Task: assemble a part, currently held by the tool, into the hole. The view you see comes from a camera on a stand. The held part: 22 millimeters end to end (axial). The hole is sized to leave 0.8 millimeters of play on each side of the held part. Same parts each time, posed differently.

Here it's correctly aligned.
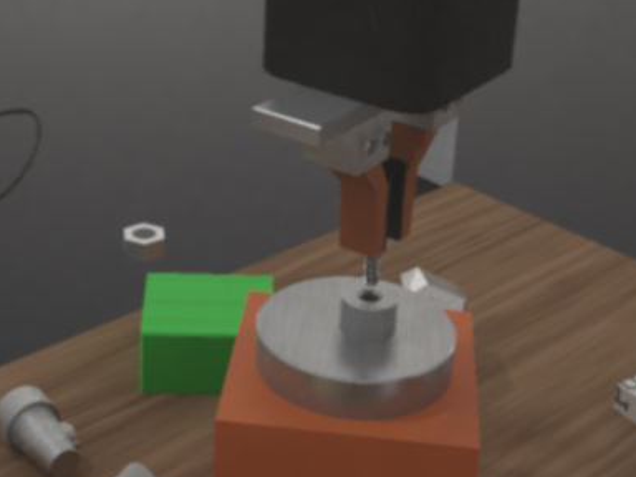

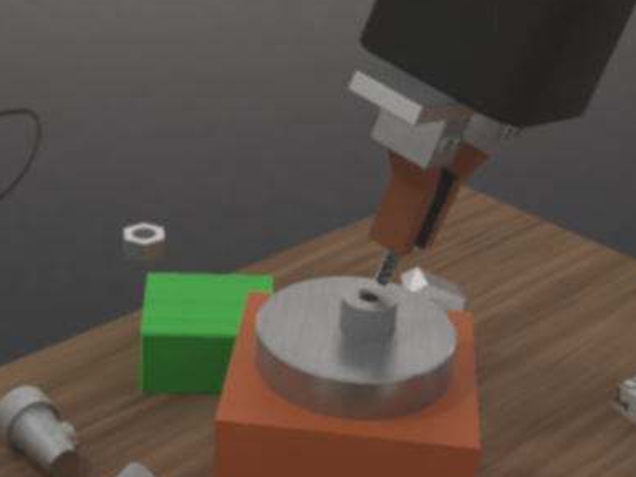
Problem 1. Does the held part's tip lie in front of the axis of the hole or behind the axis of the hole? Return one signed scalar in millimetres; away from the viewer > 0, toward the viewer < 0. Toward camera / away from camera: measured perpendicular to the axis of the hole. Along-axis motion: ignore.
+3.8
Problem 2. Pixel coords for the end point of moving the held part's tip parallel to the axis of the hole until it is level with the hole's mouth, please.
(380, 290)

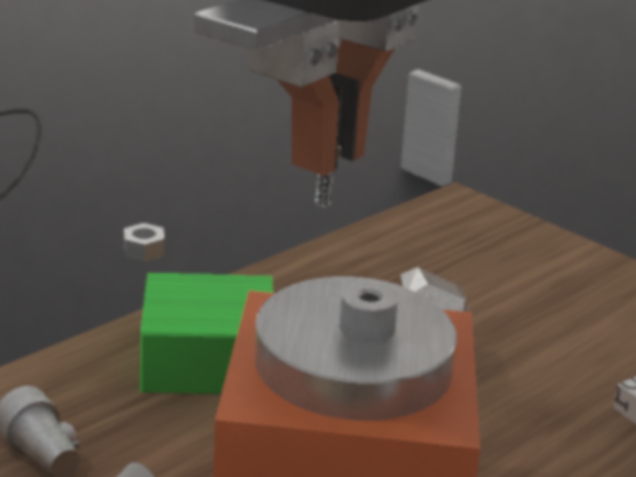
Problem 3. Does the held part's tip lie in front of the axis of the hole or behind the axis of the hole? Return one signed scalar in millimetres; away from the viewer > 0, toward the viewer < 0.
+9.1
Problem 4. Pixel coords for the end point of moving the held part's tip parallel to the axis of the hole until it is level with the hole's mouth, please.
(318, 277)
